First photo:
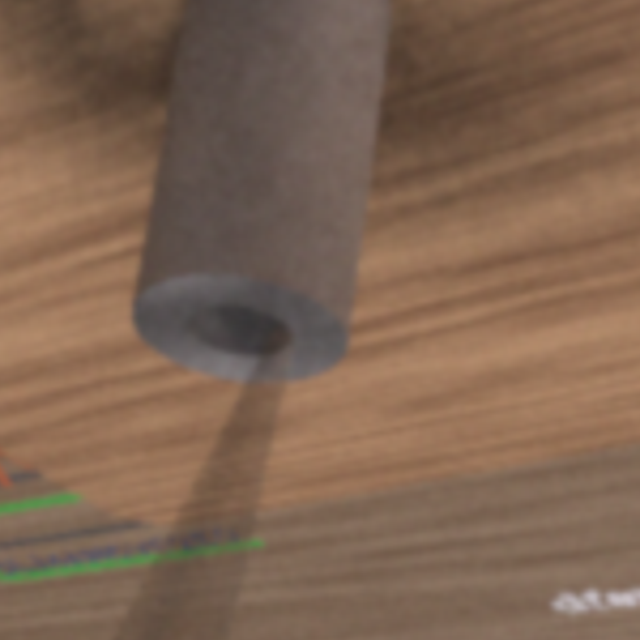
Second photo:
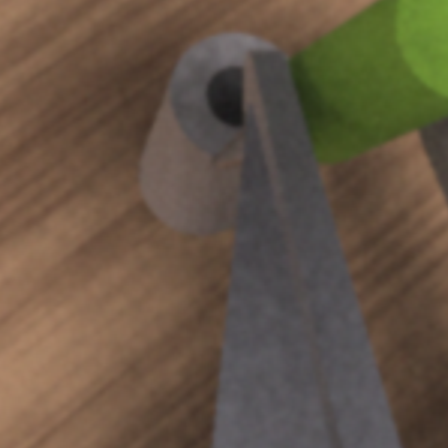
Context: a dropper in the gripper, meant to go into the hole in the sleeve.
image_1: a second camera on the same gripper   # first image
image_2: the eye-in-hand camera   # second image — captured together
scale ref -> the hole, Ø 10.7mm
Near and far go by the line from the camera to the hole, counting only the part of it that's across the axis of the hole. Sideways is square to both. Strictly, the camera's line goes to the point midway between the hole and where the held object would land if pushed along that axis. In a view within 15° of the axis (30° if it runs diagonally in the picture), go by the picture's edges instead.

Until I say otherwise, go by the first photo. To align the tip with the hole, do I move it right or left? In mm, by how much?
left, 4.4 mm

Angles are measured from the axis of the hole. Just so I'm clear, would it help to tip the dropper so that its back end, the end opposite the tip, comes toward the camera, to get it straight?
No

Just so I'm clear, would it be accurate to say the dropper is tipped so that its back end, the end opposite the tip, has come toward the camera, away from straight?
Yes

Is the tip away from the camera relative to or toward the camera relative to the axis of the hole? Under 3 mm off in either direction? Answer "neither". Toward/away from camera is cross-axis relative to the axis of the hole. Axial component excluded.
toward

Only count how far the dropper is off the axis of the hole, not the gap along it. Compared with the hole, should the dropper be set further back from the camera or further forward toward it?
Further back
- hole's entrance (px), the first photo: (239, 331)
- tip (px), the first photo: (285, 330)
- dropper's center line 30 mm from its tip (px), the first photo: (190, 596)
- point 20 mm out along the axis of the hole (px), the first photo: (212, 509)
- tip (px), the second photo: (217, 163)
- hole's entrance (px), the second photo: (238, 96)
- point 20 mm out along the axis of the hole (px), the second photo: (264, 47)
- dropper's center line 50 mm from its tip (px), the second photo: (355, 88)
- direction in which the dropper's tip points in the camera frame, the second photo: [-0.26, 0.35, 0.90]
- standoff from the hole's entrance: 6.4 mm
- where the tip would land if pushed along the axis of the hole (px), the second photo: (210, 176)
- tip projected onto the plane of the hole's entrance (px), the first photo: (293, 271)
